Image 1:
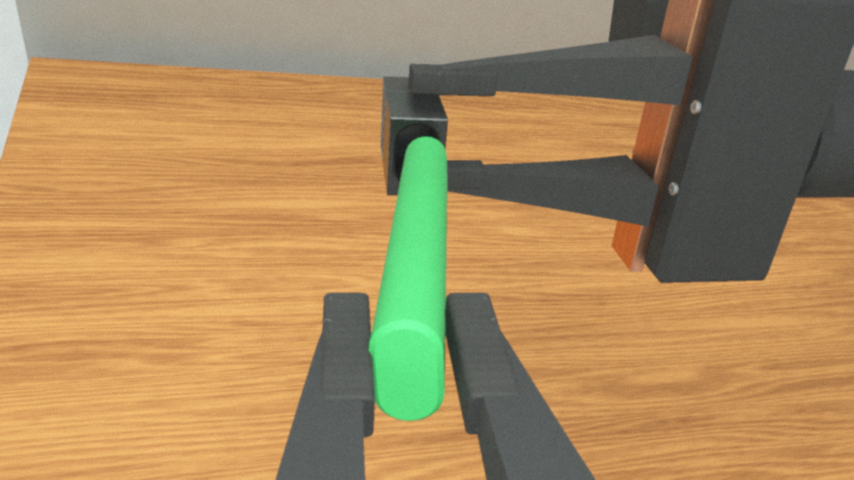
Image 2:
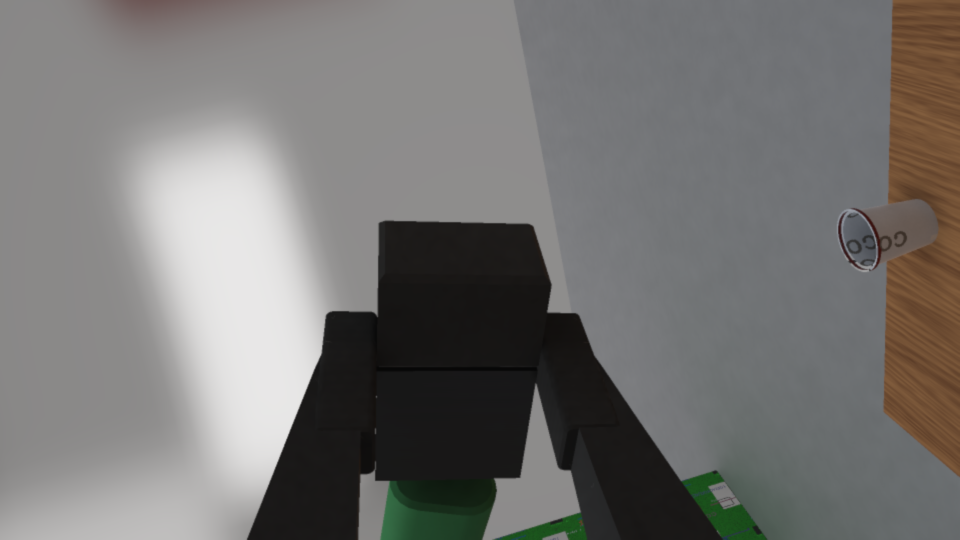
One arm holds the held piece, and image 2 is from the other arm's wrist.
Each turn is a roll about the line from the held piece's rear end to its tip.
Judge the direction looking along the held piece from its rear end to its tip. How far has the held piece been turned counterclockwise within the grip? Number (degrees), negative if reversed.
6
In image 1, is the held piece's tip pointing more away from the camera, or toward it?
Away
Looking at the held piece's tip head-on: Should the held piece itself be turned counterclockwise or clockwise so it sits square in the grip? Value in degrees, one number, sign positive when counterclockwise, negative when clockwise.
6
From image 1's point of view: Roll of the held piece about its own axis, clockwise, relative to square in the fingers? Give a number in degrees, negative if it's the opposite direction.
-6
